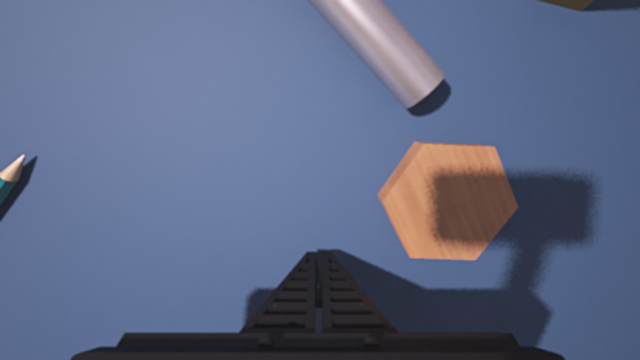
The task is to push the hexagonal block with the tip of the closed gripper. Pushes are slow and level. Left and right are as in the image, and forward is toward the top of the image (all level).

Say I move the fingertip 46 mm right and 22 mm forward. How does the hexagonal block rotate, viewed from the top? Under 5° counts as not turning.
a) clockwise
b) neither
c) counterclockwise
b
